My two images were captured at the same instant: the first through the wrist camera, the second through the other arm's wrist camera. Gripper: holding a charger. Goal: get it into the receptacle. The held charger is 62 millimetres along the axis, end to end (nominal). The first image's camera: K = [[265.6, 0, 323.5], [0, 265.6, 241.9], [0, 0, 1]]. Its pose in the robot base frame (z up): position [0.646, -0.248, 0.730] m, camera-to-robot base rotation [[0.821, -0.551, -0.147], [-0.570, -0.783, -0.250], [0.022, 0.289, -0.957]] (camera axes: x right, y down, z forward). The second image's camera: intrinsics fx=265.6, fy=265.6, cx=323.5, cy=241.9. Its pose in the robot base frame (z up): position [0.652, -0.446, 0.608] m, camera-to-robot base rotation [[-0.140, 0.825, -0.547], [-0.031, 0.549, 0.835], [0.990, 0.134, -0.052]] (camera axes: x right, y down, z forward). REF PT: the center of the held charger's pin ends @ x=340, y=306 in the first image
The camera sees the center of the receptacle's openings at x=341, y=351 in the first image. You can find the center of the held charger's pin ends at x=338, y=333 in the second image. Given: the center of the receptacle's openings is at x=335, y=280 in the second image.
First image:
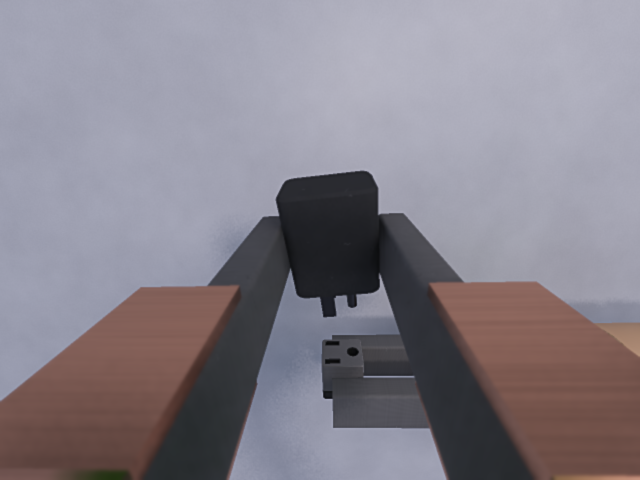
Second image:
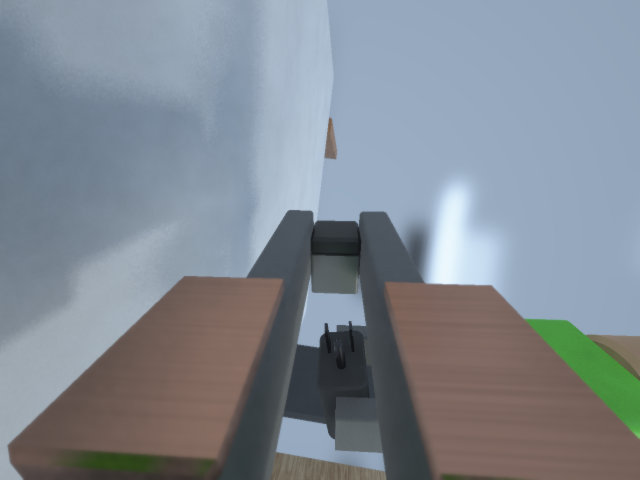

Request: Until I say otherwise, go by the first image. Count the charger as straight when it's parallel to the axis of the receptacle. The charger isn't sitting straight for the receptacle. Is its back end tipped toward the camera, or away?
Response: Toward
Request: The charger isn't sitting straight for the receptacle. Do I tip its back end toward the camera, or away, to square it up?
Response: Away
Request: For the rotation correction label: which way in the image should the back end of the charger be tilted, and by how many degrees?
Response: Right, 4°
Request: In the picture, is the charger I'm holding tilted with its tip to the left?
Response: No
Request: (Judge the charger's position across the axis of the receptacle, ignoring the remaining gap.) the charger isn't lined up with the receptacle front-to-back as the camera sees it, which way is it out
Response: forward, toward the camera
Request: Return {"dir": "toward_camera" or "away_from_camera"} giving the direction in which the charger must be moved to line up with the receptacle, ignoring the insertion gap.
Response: {"dir": "away_from_camera"}
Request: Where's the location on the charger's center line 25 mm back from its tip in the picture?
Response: x=335, y=264
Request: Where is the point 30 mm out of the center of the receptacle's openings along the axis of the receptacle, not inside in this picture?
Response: x=341, y=305
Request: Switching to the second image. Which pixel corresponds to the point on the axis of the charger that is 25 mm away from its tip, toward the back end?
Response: x=343, y=366
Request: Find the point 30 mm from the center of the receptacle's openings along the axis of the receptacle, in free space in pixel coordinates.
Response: x=333, y=331
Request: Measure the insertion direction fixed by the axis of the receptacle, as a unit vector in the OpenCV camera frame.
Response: [0.00, -0.92, -0.40]
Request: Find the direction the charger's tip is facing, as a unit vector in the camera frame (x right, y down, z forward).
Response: [-0.13, -0.88, -0.46]
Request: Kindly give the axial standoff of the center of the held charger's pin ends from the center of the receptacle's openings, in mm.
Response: 31
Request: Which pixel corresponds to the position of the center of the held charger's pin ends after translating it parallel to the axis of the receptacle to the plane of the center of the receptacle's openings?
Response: x=339, y=279
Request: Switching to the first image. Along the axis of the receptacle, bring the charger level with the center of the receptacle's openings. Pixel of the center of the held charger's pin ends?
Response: x=341, y=354
